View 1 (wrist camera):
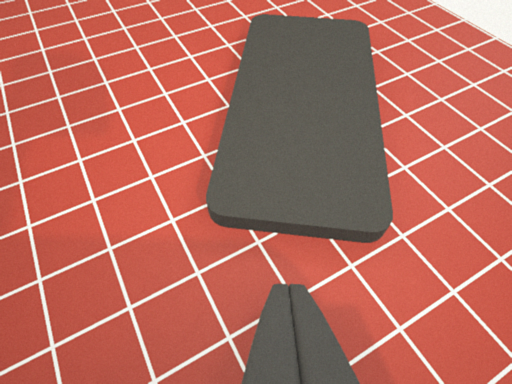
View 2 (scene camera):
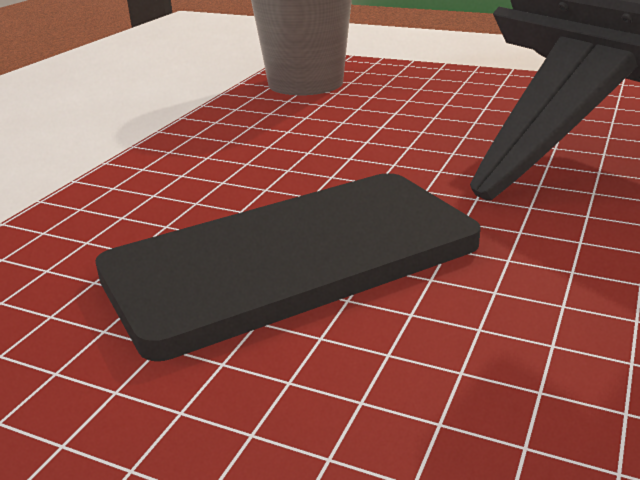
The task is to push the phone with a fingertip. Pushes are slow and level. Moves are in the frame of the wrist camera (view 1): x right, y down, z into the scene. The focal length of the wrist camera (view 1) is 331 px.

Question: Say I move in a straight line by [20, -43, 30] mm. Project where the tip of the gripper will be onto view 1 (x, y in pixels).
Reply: [328, 167]

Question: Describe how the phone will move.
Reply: It slides, and turns counterclockwise by about 5° (seen from above).

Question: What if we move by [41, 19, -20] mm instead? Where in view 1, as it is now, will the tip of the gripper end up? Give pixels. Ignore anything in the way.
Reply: [448, 382]

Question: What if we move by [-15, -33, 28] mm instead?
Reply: [245, 191]
